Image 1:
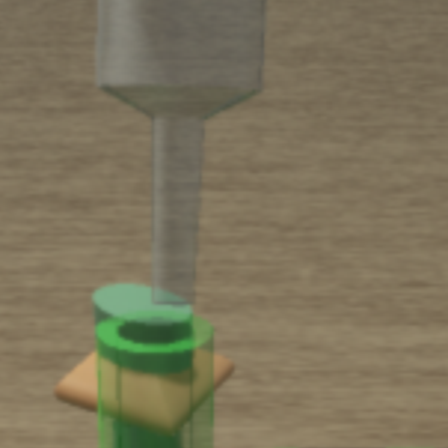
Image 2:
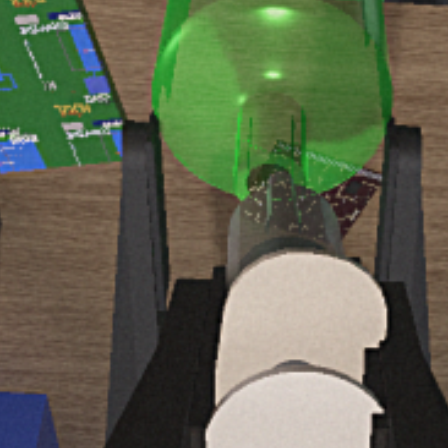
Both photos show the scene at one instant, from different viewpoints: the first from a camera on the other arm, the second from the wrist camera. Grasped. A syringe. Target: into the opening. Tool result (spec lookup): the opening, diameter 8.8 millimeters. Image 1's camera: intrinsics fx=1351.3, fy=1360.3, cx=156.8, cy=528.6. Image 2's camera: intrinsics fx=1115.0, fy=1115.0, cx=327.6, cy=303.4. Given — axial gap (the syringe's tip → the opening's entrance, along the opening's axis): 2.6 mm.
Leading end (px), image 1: x=172, y=303
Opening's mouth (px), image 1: x=155, y=330
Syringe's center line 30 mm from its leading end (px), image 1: x=181, y=21
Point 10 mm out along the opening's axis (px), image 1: x=154, y=244
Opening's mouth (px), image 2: x=270, y=183
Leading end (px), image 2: x=280, y=183
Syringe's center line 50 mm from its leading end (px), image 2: x=289, y=313
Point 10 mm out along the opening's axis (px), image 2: x=268, y=216
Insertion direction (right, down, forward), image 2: [-0.02, -0.66, 0.75]
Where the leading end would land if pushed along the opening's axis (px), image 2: x=281, y=175
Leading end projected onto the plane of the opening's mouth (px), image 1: x=172, y=324
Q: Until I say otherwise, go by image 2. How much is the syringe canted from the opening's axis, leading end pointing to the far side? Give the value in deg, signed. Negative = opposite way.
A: +14
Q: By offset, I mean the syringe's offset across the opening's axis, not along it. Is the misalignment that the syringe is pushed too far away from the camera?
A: No
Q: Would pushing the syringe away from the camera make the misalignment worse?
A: No
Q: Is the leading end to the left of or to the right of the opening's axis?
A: Right
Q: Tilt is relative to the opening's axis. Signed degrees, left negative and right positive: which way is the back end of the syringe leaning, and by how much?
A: +2°
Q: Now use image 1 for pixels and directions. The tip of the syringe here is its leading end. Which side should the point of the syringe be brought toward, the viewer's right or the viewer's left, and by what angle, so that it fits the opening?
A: The viewer's right, 2°
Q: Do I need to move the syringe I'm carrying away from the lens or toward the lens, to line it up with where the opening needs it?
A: I need to move it toward the lens.
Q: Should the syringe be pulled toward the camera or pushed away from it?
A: pulled
